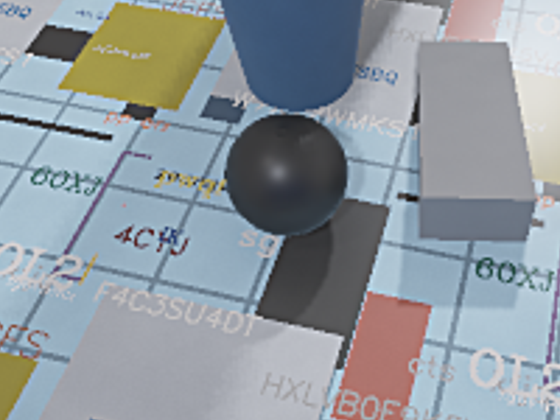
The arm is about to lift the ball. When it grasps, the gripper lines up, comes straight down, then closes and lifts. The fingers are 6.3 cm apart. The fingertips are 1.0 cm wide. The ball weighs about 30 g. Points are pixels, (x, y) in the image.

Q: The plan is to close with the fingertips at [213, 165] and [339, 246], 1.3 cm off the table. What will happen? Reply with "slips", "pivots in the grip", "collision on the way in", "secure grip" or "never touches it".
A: secure grip
